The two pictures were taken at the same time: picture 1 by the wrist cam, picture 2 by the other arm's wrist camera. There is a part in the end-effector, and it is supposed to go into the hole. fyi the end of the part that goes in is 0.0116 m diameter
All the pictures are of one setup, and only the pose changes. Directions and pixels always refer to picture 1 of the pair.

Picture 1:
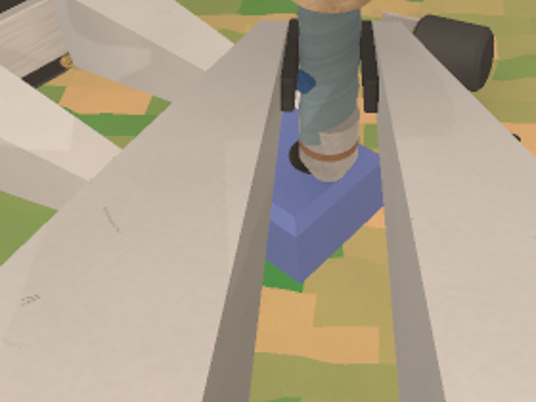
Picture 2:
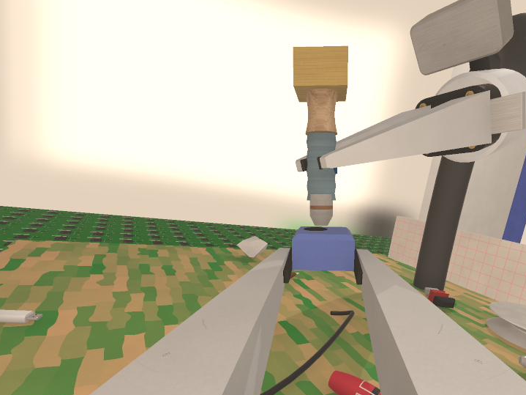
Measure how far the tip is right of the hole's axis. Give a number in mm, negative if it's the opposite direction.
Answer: +2
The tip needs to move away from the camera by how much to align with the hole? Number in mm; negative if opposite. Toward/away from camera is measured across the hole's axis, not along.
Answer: +6
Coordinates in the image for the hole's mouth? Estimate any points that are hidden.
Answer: (316, 154)
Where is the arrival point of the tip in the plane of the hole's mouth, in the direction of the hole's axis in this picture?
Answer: (328, 173)

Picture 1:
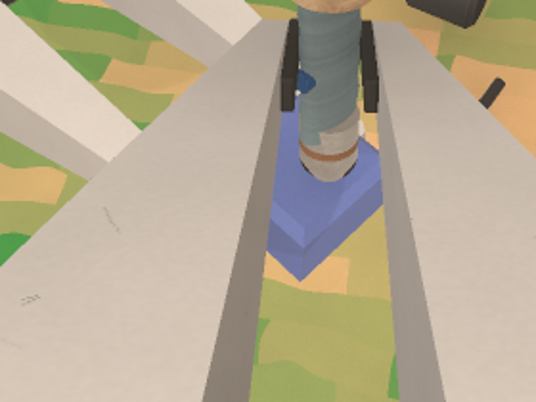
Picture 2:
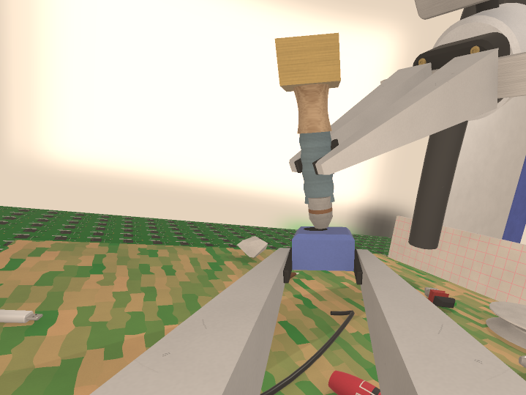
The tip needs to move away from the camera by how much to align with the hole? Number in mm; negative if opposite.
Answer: +4
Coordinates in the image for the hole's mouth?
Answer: (328, 155)
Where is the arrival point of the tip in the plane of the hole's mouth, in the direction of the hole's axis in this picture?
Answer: (327, 171)
